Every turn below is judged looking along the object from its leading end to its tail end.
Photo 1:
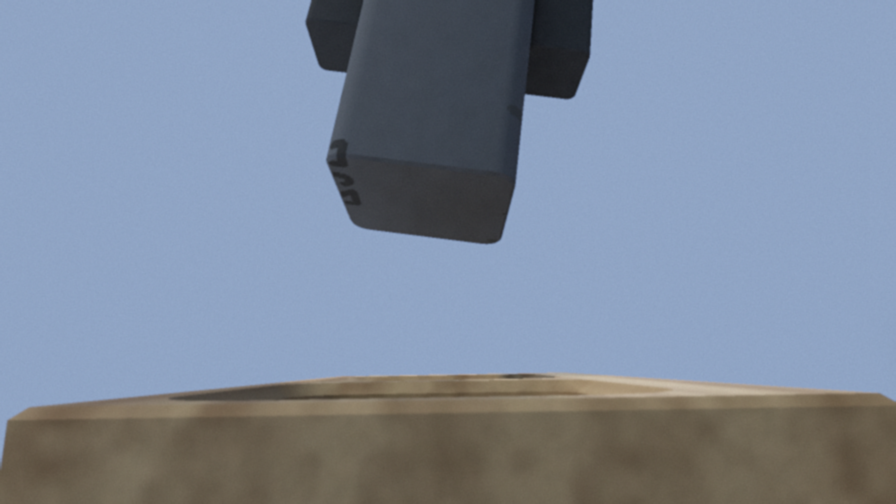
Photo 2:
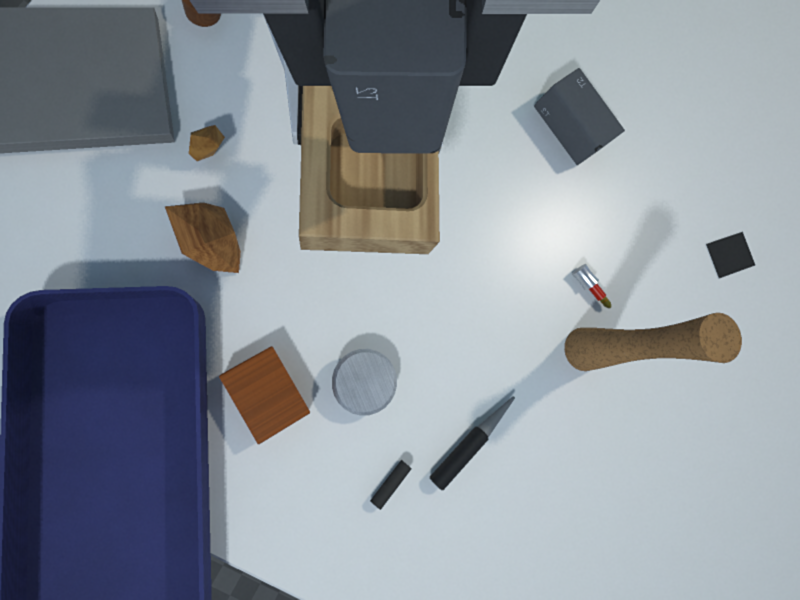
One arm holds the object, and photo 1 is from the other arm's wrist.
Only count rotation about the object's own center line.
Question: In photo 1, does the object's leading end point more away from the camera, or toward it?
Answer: toward
